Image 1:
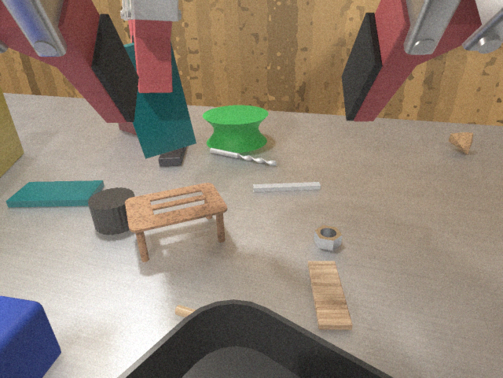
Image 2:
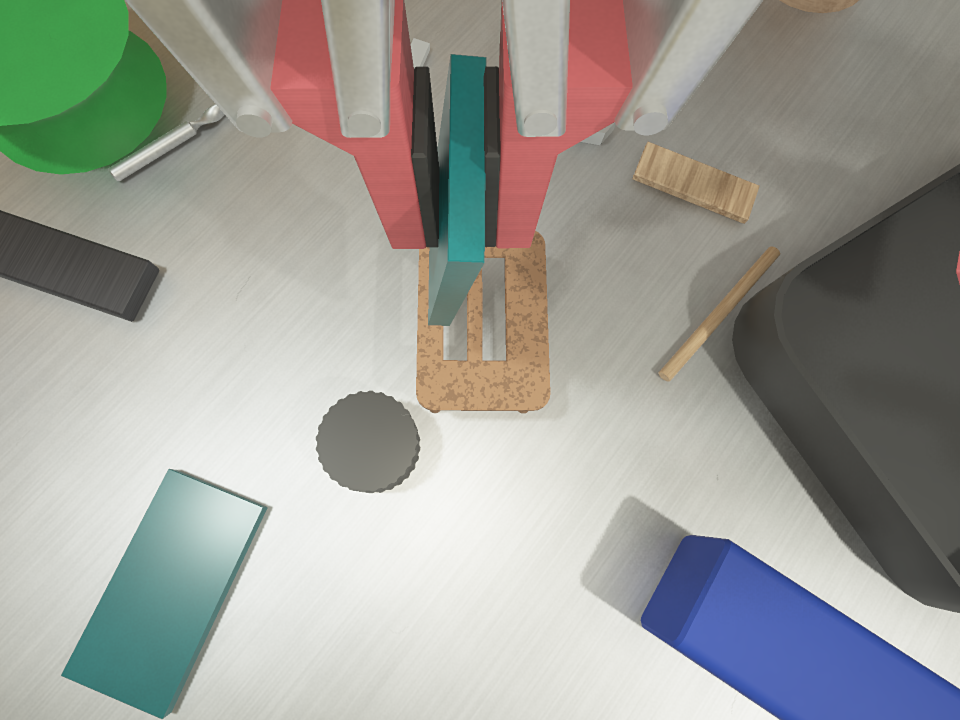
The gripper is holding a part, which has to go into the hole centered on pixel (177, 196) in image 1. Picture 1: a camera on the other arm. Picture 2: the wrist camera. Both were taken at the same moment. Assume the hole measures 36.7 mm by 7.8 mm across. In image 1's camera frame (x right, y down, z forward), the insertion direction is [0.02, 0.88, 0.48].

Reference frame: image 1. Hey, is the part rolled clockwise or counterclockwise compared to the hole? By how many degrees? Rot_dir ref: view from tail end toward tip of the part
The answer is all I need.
0°
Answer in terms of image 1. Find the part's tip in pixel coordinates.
[170, 149]
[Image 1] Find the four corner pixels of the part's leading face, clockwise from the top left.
[144, 155], [194, 140], [196, 143], [145, 159]
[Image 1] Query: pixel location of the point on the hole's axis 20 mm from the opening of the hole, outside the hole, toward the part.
[173, 171]
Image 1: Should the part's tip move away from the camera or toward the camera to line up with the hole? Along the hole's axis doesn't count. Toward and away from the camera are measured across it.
toward
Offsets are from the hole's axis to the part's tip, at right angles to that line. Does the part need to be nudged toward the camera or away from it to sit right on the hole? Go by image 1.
Toward it
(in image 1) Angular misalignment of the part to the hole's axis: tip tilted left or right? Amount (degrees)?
8° right
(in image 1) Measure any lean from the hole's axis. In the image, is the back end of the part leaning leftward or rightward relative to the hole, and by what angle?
Leftward, 8°
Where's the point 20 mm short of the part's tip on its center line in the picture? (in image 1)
[162, 122]
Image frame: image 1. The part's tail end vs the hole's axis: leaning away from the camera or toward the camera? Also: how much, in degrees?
6° toward
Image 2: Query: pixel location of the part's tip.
[439, 263]
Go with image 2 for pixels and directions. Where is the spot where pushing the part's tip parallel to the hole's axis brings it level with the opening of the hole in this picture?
[441, 304]
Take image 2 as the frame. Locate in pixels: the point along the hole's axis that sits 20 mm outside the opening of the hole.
[456, 284]
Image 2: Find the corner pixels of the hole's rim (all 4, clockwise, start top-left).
[444, 255], [467, 255], [467, 359], [443, 359]
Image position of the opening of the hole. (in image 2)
[455, 306]
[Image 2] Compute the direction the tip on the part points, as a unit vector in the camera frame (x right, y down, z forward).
[-0.13, 0.09, 0.99]
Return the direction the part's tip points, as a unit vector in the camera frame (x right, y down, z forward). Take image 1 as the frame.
[0.13, 0.80, 0.59]
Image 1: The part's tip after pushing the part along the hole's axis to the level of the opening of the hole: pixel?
[176, 193]
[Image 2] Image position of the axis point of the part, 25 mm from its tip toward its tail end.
[446, 236]
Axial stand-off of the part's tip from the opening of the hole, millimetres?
33.9 mm
